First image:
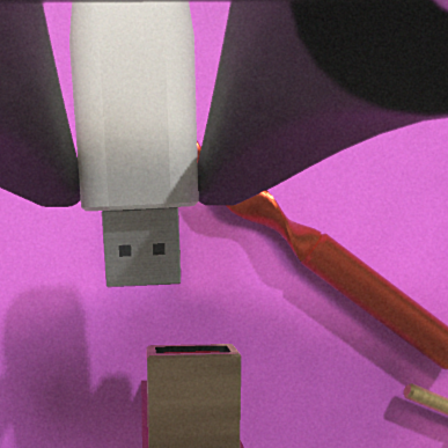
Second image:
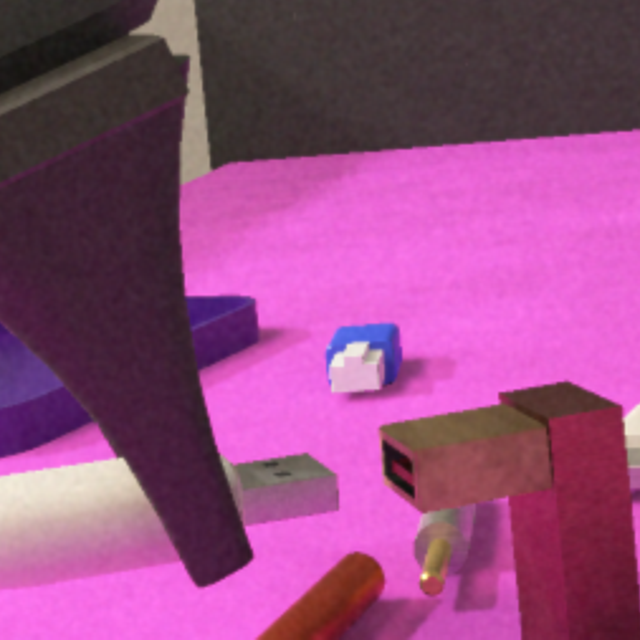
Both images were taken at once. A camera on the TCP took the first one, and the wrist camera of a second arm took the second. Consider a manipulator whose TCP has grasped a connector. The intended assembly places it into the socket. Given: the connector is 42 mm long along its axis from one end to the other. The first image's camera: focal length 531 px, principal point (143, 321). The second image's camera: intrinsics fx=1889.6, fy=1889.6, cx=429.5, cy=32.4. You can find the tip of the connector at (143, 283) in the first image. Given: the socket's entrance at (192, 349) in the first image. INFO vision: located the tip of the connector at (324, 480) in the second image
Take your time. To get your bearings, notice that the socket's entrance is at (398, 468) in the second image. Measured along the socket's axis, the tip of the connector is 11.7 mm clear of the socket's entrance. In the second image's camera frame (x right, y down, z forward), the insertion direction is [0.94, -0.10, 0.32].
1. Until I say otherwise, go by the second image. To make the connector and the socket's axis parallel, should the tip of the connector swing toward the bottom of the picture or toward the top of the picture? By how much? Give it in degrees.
Up, 1.1°
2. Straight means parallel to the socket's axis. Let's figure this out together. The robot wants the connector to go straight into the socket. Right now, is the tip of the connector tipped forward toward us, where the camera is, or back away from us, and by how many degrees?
Back away from us, 2.1 degrees.
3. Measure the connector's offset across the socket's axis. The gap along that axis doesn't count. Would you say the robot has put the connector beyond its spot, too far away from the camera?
No
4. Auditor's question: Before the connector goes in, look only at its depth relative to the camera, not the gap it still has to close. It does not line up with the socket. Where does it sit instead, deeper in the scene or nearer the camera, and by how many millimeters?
Nearer the camera, 8.5 mm
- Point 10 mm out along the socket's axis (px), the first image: (192, 291)
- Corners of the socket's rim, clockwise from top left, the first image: (155, 346), (226, 345), (231, 352), (155, 353)
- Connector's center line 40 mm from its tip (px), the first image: (130, 13)
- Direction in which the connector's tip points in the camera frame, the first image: [0.05, 0.97, 0.22]
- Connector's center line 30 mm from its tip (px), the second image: (73, 521)
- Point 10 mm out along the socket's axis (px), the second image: (321, 482)
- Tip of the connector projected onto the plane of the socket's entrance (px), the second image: (416, 463)
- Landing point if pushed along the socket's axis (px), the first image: (144, 353)
